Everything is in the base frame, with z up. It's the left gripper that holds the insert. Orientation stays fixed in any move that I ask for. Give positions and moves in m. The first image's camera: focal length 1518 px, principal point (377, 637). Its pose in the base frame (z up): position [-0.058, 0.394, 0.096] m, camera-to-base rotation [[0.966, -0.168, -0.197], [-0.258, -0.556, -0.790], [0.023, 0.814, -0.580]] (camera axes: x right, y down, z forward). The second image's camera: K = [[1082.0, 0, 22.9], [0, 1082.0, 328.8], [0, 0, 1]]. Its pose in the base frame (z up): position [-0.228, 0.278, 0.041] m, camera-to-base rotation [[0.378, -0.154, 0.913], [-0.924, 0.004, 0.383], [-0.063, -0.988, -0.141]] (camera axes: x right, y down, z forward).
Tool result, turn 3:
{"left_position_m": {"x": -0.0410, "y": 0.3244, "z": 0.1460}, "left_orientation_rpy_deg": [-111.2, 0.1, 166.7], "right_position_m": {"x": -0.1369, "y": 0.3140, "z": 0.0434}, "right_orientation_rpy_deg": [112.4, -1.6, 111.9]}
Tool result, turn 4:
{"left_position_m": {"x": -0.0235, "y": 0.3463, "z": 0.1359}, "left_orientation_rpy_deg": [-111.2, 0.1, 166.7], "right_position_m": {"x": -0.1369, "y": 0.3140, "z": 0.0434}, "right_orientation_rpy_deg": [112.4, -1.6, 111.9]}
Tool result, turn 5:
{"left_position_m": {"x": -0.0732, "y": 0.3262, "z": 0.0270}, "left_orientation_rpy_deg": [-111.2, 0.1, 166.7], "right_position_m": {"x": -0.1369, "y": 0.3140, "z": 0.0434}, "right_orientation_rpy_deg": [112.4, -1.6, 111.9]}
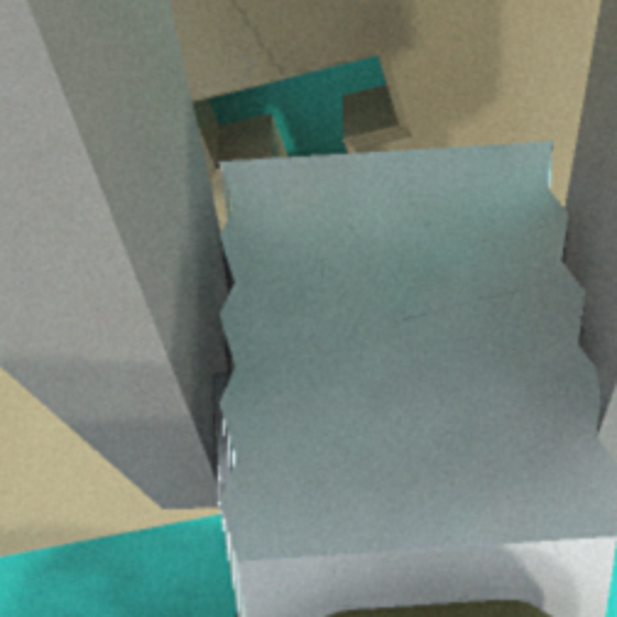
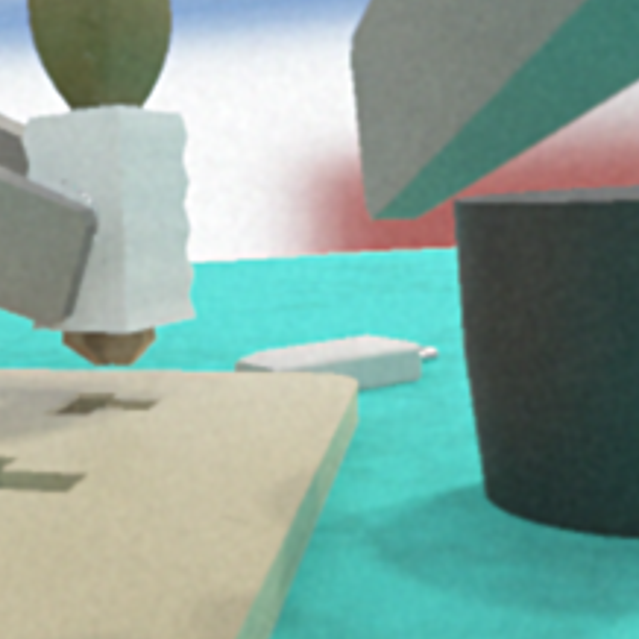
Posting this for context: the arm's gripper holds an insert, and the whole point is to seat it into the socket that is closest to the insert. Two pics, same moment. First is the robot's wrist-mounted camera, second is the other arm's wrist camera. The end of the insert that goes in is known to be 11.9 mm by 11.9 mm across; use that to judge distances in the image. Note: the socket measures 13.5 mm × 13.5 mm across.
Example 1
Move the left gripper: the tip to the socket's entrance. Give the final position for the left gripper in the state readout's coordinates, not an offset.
{"x": -0.0783, "y": 0.3264, "z": 0.0221}
